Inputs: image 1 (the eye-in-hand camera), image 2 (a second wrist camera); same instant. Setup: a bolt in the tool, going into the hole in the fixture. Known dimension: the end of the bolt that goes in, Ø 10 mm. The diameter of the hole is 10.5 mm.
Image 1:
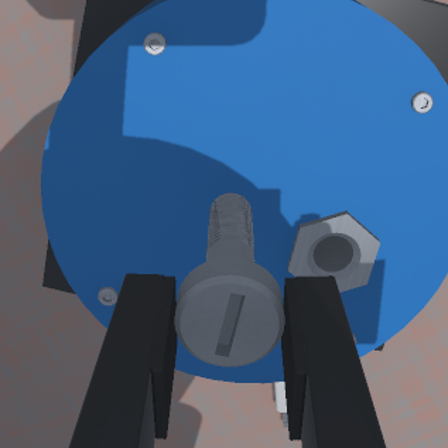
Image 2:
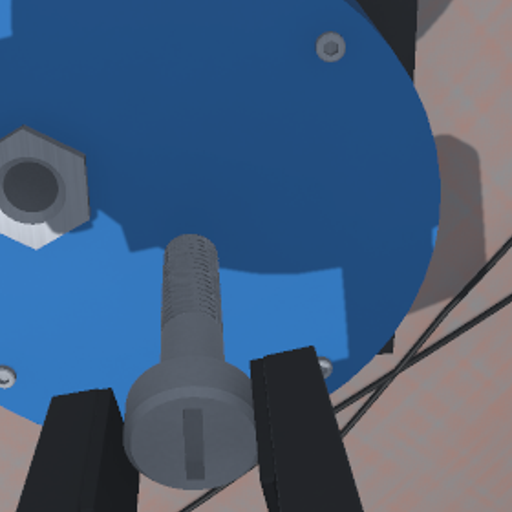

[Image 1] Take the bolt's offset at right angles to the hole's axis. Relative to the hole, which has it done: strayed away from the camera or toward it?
toward
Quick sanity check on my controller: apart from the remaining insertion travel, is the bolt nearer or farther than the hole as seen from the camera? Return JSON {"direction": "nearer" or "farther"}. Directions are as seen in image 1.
{"direction": "nearer"}
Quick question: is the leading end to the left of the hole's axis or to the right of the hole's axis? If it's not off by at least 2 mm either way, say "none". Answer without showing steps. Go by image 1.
left
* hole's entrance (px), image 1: [334, 257]
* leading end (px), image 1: [230, 211]
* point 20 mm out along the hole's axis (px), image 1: [345, 295]
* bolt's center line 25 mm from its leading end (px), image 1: [230, 259]
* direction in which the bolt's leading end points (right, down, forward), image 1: [0.01, -0.23, 0.97]
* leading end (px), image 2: [190, 256]
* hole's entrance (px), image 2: [29, 191]
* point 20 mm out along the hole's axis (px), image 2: [11, 244]
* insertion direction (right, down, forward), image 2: [-0.01, -0.38, 0.93]
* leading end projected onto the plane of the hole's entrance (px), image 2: [190, 235]
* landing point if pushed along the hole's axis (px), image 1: [231, 199]
